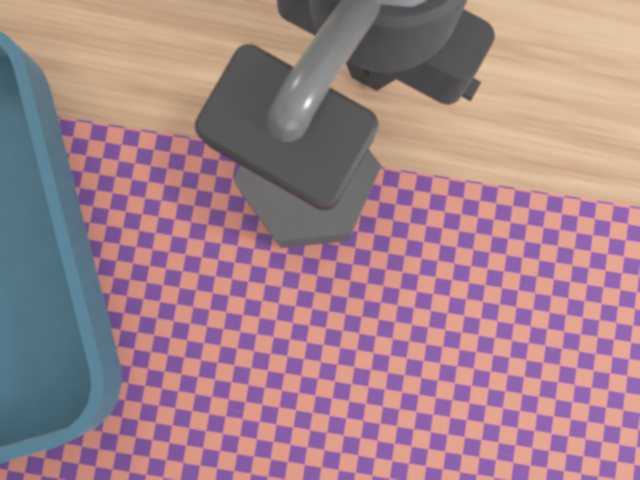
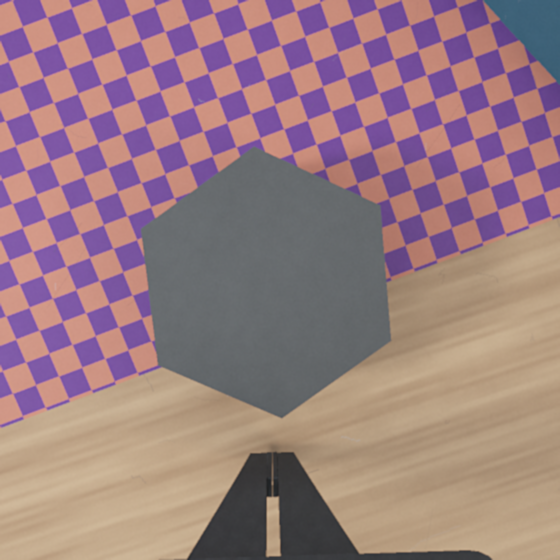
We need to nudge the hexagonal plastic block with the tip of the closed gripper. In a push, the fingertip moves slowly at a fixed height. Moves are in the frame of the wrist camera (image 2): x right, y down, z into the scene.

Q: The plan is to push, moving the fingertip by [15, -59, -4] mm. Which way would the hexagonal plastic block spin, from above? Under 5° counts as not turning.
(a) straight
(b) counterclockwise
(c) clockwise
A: b

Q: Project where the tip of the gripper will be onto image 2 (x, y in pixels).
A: [312, 307]

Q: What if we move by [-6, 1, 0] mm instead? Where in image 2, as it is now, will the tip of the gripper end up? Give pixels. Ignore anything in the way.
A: [255, 463]
